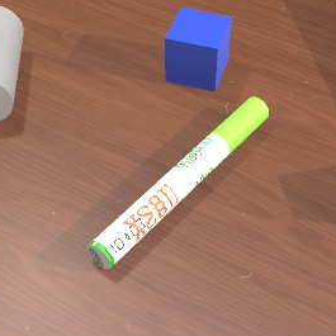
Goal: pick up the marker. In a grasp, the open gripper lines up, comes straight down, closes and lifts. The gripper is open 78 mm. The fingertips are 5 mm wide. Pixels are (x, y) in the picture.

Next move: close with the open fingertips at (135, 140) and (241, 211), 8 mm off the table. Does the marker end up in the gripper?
Yes.
